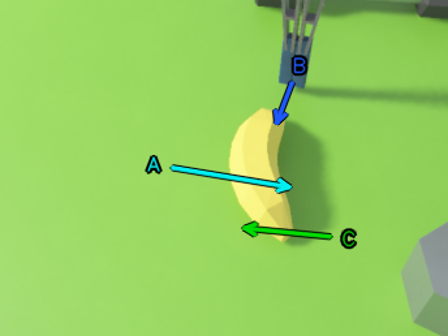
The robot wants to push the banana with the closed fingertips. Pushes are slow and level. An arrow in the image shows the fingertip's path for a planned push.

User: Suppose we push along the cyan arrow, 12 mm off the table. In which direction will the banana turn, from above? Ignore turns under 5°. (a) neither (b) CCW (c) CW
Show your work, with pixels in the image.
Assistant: The push goes from (172, 167) to (289, 187).
In the image, it goes mostly right.
The center of mass is at (259, 163).
The push's line passes below the center of mass.
Pushing right, below the center of mass, turns it counterclockwise.
Answer: b
